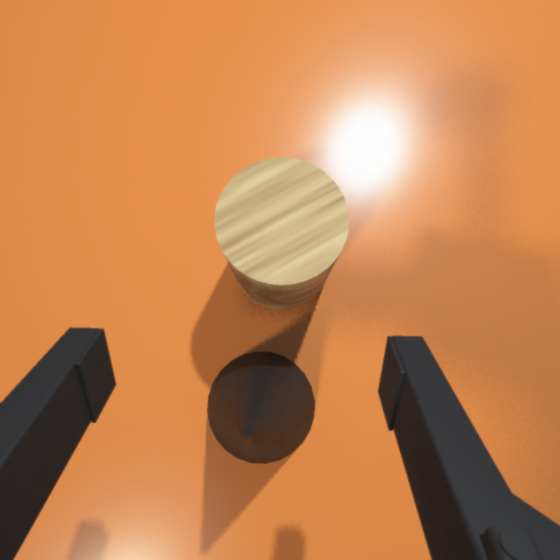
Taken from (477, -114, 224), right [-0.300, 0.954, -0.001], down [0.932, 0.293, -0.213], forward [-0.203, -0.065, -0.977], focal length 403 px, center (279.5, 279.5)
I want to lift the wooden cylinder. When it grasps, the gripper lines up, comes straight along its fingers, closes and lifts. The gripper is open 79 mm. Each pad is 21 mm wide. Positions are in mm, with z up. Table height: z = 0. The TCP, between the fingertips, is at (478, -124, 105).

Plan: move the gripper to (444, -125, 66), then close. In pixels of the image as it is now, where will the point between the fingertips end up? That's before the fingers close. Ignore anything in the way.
(278, 279)

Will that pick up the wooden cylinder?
No.

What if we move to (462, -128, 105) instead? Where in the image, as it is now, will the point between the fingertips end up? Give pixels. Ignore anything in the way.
(249, 306)

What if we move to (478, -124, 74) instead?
(253, 362)

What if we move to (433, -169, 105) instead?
(159, 181)

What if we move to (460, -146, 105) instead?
(196, 280)

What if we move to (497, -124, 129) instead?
(210, 441)

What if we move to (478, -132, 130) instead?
(203, 348)

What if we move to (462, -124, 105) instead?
(263, 310)
